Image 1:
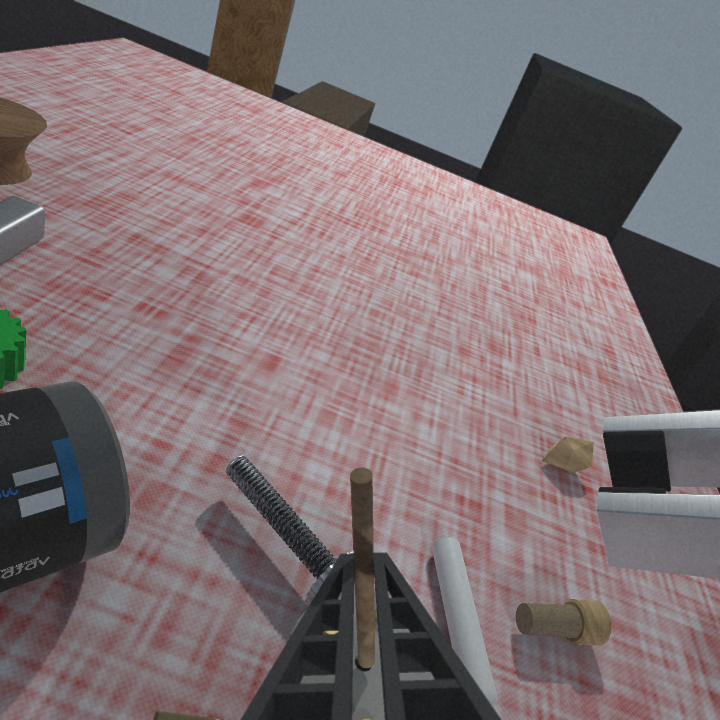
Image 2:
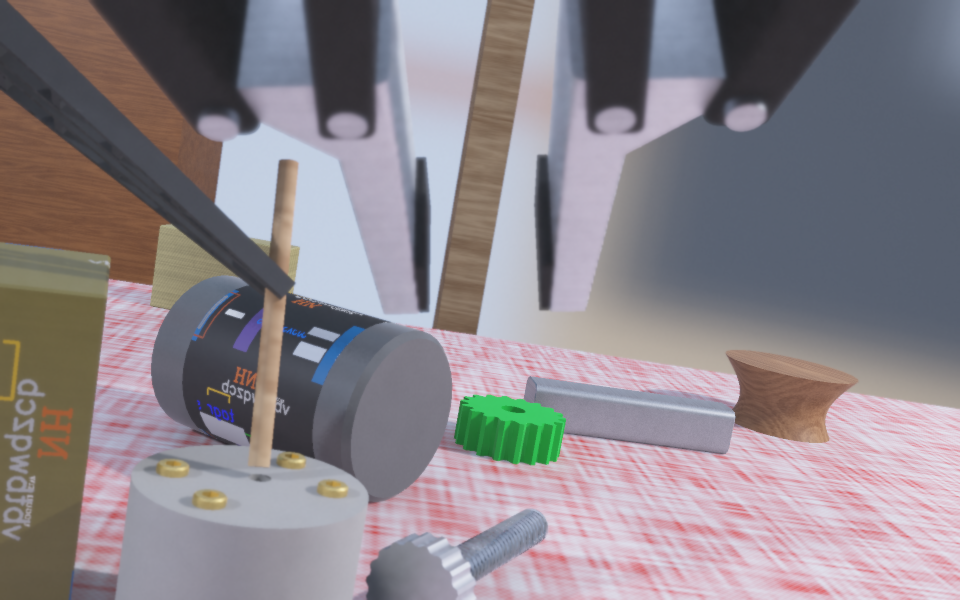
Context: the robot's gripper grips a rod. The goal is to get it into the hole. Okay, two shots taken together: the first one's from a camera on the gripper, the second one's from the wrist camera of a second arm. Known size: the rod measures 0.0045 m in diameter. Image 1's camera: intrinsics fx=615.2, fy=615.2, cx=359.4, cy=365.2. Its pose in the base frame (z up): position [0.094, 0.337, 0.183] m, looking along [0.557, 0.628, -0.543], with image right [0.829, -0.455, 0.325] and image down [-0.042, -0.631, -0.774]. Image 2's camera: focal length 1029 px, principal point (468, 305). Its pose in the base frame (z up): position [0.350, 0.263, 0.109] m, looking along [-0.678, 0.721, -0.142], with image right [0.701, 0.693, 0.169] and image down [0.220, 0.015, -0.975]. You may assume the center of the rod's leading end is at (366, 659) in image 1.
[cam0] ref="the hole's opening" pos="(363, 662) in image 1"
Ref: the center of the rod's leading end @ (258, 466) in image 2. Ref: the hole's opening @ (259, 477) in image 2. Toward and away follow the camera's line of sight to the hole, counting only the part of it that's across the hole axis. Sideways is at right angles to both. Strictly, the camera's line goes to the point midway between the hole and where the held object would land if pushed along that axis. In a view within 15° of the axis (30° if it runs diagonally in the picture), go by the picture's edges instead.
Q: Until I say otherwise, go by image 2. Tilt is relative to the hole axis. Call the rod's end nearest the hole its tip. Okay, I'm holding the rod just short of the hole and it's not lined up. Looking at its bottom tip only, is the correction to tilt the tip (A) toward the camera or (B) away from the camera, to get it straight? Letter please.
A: B
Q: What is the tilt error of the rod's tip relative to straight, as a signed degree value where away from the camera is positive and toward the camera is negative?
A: -20.1°
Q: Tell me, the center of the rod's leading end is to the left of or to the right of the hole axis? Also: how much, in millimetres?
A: 0.5 mm left
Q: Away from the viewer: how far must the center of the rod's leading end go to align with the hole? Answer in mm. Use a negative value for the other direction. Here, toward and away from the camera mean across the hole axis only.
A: 0.1
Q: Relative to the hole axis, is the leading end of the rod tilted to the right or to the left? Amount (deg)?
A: 2.7° right
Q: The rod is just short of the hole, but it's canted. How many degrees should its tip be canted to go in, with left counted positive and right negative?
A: +2.7°
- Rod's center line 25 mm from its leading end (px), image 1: (364, 602)
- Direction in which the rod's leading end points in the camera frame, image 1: [0.02, 0.82, 0.57]
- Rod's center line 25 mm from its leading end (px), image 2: (270, 348)
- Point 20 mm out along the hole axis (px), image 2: (273, 385)
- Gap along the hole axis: 2.4 mm
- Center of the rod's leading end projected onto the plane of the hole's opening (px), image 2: (257, 477)
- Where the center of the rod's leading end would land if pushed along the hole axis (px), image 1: (363, 664)
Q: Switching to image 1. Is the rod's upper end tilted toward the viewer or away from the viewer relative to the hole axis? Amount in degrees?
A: 10.7° toward
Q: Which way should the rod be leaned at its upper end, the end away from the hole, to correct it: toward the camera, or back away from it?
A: Back away from it
